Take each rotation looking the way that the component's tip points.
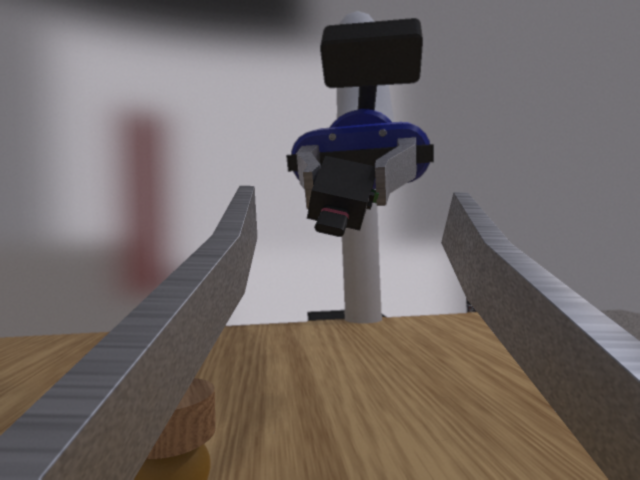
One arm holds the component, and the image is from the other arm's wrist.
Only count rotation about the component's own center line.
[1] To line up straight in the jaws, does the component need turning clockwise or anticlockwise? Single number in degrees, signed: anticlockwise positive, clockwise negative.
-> -16
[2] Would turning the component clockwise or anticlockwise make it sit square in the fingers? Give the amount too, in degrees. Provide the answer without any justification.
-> 16 degrees clockwise
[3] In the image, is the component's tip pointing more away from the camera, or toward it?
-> toward
